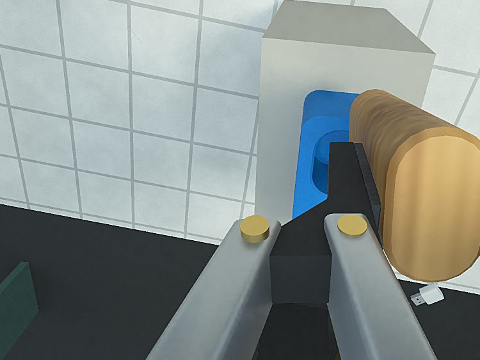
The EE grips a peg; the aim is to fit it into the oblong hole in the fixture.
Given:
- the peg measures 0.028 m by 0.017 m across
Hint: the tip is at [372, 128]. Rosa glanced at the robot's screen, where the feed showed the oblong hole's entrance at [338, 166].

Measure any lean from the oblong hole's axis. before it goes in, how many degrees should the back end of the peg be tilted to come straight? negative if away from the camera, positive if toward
-14°
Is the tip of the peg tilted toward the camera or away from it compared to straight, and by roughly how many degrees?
Away from the camera, 14°
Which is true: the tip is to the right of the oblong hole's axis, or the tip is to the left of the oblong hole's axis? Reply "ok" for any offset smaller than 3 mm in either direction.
right
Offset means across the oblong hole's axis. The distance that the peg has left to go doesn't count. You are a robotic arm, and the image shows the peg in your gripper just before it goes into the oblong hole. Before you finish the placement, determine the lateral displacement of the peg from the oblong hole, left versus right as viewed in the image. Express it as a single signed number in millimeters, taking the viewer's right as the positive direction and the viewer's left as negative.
+15 mm
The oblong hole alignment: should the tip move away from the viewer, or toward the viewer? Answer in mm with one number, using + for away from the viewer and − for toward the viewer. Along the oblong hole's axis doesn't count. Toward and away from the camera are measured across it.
+18
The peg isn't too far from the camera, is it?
No, it isn't.
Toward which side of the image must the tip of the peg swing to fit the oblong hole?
Right
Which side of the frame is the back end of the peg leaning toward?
Right
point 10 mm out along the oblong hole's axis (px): [339, 179]
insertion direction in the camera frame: [0.07, -0.49, 0.87]
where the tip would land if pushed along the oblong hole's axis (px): [370, 119]
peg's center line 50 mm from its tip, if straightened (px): [400, 217]
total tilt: 15°
